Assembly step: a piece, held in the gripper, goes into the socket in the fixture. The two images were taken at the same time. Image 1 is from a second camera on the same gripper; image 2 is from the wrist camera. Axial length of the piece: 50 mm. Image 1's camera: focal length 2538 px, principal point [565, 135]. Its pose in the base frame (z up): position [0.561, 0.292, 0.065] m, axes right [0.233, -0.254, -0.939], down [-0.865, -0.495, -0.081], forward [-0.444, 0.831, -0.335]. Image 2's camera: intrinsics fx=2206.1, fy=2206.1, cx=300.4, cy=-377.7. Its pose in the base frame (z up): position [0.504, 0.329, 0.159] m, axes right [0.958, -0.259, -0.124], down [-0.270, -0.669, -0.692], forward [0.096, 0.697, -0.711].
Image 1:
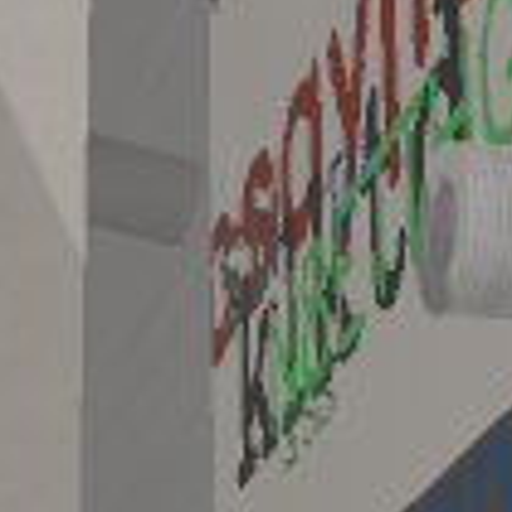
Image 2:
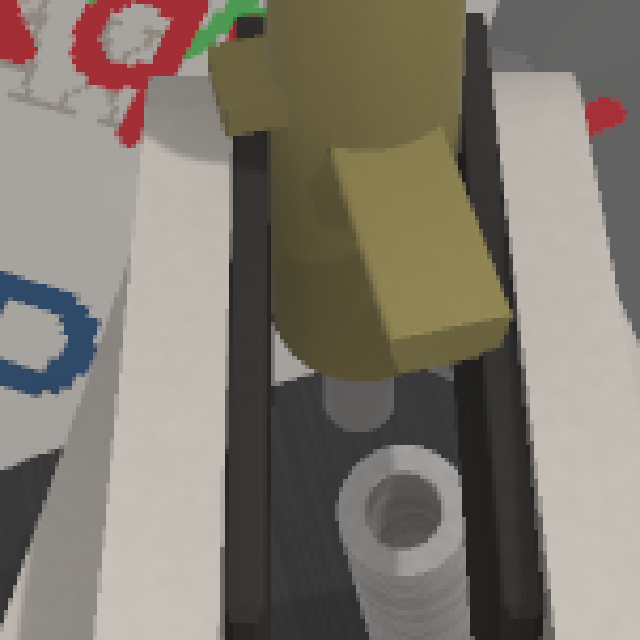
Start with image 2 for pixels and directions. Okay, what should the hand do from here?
Tilt the piece's back end 8° left and 8° to the near side, pivoting on its leading end. Move the piece 1 mm right and 2 mm to the near side. Then push it straight in.
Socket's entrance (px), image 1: [440, 227]
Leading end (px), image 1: [189, 205]
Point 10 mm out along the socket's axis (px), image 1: [211, 211]
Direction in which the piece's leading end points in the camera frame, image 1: [0.92, 0.27, 0.29]
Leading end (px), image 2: [359, 402]
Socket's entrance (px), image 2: [402, 509]
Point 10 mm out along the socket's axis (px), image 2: [386, 434]
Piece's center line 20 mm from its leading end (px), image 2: [362, 162]
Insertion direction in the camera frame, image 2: [0.12, 0.69, 0.71]
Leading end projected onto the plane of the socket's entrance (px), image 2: [378, 482]
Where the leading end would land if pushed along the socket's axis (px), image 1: [426, 222]

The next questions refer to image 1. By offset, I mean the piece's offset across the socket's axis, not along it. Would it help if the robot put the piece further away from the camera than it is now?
No

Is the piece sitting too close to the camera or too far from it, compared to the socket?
Too far
